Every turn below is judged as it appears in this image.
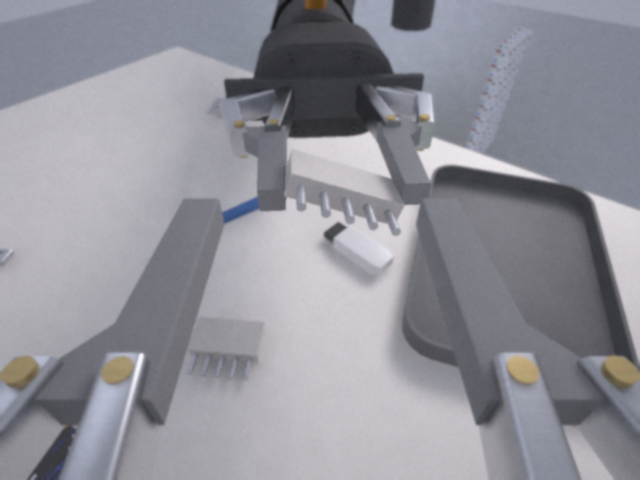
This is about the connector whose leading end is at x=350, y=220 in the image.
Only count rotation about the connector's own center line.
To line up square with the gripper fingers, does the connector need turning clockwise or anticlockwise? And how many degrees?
anticlockwise, 20 deg

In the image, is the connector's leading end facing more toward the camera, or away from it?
toward
